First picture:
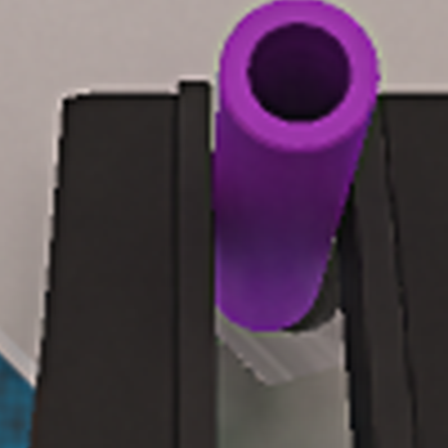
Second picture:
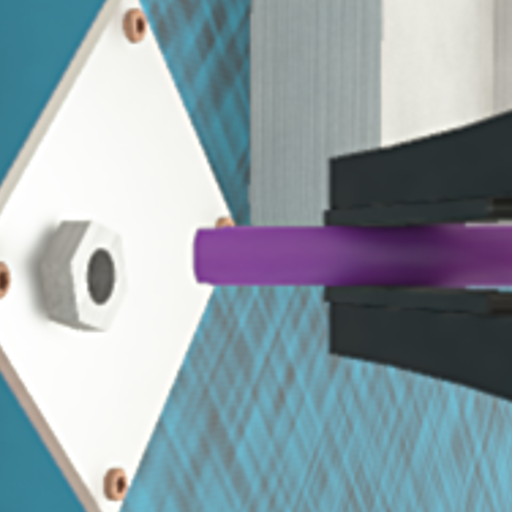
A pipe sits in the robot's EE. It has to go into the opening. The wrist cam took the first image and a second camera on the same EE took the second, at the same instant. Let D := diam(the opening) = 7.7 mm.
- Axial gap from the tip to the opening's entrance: 14.6 mm
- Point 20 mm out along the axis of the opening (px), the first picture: (312, 269)
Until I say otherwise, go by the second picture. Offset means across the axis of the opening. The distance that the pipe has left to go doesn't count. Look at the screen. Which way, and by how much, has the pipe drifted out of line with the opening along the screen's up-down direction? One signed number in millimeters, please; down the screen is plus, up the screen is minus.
-2.8 mm
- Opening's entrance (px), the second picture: (101, 276)
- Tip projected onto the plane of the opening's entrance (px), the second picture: (100, 255)
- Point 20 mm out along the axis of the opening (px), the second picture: (239, 279)
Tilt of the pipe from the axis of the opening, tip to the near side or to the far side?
Near side
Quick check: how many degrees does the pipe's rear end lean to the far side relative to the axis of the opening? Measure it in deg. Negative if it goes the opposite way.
9
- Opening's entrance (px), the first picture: (294, 277)
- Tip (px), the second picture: (200, 256)
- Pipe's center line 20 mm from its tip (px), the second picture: (357, 256)
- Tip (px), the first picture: (263, 275)
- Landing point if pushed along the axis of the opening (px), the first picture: (254, 280)
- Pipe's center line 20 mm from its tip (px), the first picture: (275, 209)
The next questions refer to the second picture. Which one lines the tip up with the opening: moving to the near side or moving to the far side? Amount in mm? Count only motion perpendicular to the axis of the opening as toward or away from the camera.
0.2 mm to the far side
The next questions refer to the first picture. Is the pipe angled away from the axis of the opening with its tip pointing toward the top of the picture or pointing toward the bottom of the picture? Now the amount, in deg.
9 degrees down
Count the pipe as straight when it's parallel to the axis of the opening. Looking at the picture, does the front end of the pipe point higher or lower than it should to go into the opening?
lower
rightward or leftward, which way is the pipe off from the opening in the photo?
leftward
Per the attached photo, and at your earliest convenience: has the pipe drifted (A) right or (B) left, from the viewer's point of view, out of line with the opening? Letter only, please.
B
